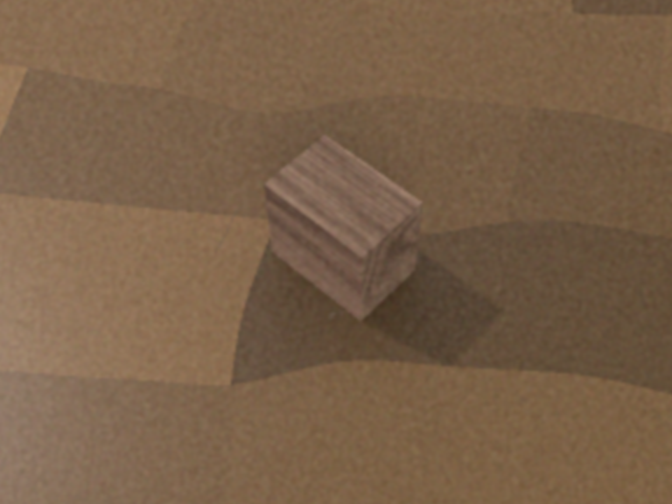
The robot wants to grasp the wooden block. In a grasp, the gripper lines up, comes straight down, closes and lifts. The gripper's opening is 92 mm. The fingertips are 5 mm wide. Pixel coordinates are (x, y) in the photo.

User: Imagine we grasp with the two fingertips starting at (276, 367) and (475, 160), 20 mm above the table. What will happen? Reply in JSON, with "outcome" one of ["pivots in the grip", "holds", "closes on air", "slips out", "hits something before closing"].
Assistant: {"outcome": "holds"}
